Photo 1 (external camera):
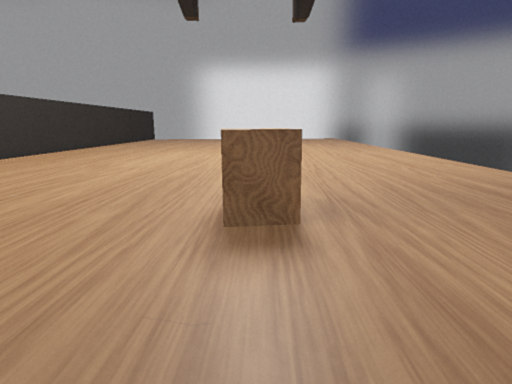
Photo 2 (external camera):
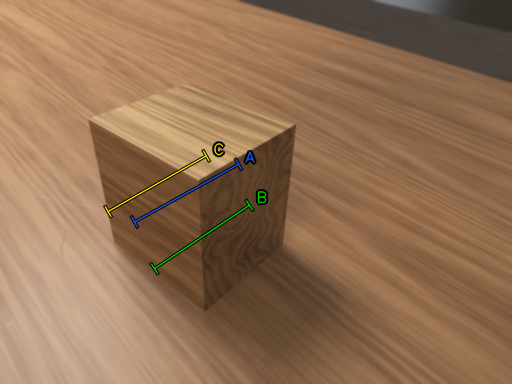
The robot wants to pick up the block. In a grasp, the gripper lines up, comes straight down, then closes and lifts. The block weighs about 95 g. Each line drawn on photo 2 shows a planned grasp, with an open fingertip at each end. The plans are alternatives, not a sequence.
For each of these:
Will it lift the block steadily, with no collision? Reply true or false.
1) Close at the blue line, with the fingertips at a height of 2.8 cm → true
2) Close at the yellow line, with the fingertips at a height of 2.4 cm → true
